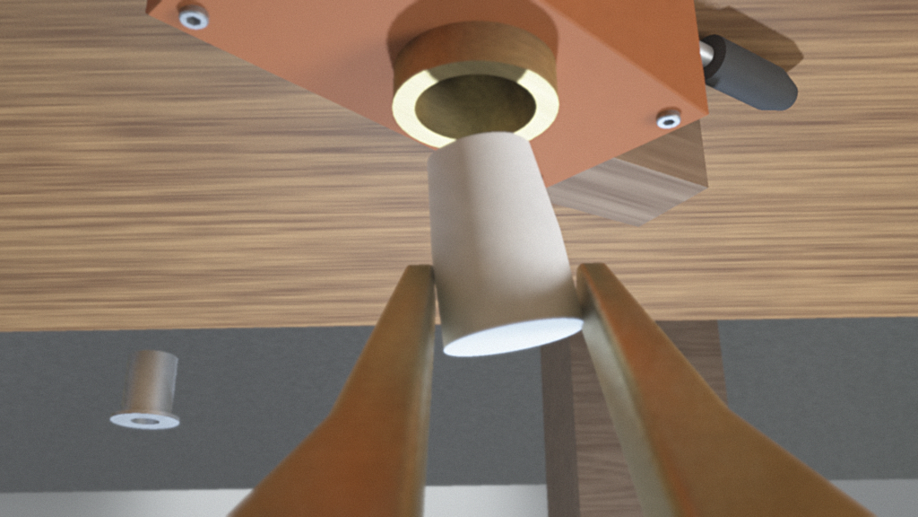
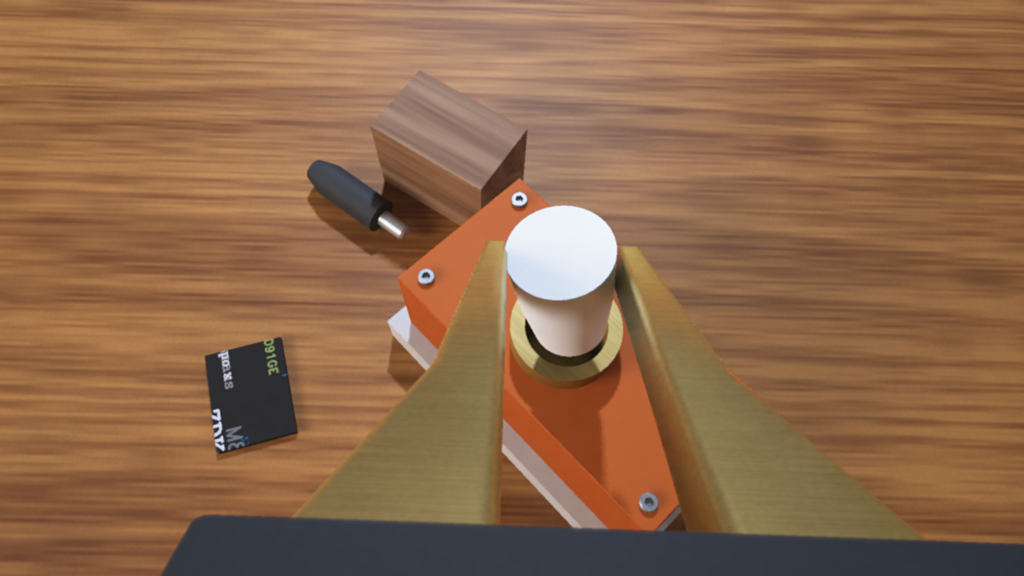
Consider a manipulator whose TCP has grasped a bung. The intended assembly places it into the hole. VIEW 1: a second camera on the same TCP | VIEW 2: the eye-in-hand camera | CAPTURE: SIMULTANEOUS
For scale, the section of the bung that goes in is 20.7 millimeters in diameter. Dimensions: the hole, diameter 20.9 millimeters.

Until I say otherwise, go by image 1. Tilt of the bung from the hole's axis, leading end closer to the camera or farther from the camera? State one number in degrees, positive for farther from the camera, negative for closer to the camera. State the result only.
-8
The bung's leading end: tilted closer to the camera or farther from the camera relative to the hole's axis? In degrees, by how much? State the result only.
Closer, 8°
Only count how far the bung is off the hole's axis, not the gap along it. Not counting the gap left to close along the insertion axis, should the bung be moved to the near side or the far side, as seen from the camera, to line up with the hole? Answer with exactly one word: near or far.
far
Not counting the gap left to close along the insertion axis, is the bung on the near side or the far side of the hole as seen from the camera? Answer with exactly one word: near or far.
near
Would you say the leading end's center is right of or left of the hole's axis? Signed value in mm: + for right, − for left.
0.3
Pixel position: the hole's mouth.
(475, 109)
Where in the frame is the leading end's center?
(478, 155)
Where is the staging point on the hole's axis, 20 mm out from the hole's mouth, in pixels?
(477, 215)
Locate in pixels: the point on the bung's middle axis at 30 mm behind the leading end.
(513, 334)
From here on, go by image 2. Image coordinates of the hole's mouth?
(566, 326)
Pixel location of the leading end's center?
(570, 323)
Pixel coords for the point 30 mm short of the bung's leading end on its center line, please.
(560, 252)
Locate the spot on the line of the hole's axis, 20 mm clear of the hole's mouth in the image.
(575, 295)
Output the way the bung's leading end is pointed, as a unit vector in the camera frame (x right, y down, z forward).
[0.13, 0.50, 0.85]
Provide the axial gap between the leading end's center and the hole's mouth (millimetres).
10.6 mm
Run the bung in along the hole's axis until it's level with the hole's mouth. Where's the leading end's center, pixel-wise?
(565, 337)
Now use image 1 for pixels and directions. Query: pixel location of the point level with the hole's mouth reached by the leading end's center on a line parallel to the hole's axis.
(477, 99)
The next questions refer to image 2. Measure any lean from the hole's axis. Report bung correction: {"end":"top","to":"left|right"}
{"end":"top","to":"right"}
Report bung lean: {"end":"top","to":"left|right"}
{"end":"top","to":"left"}
